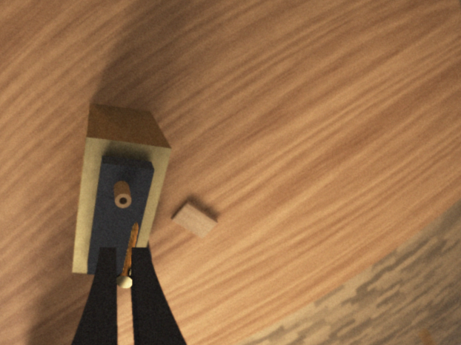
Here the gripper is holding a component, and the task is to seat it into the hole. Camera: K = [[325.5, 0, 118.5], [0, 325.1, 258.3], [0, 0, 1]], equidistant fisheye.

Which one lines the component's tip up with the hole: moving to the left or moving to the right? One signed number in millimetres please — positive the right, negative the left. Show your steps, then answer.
Tip at [136, 222], hole at [123, 200]
Gap along the axis ≈ 16.4 mm
Pushed straight in, it lands at [131, 197]
Its miss has a component of 9.2 px to the right
Scale that way ≈ 2.7 px/mm
Offset = 9.2 / 2.7 = 3.4 mm
Answer: -3.4

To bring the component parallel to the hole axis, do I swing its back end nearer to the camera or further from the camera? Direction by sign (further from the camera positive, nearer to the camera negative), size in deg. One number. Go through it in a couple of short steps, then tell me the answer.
Tip at [136, 222]
20 mm back along its center line: [128, 261]
If it were straight, that would be at [143, 262]
The difference has a component of 2.1 px nearer to the camera
At about 2.66 px/mm, that's 2.1 / 2.66 = 0.8 mm
Its back end leans asin(0.8 / 20) = 2° that way, so its tip points further from the camera
Answer: 2

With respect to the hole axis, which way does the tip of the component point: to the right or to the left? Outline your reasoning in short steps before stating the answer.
Tip at [136, 222]
20 mm back along its center line: [128, 261]
If it were straight, that would be at [143, 262]
The difference has a component of 15.0 px to the left
At about 3.56 px/mm, that's 15.0 / 3.56 = 4.2 mm
Its back end leans asin(4.2 / 20) = 12° that way, so its tip points to the right
Answer: right
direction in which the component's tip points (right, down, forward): [0.16, -0.64, 0.75]
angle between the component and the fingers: 10°
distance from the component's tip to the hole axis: 3.5 mm
